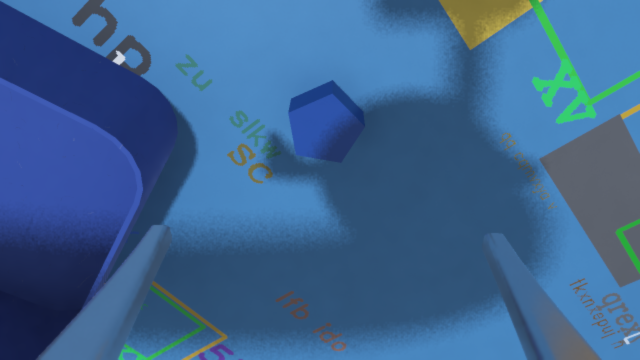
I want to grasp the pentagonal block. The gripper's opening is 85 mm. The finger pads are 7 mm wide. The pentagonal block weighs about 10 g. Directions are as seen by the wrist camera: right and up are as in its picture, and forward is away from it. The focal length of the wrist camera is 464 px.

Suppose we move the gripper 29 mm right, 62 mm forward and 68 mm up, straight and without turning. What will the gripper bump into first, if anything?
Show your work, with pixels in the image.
Path of the gripper's tip: (326, 237) to (396, 51)
Height above the table: 99 mm to 9 mm
Nothing is in the way.
Answer: Nothing

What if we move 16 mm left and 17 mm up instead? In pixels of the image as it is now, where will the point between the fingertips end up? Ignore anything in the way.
(269, 175)

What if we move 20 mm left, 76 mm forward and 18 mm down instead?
(276, 256)

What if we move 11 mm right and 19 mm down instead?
(368, 307)

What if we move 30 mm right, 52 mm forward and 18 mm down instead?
(403, 266)

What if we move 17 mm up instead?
(326, 172)

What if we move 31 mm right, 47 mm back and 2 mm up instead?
(512, 256)

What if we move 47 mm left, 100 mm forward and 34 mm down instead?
(227, 281)
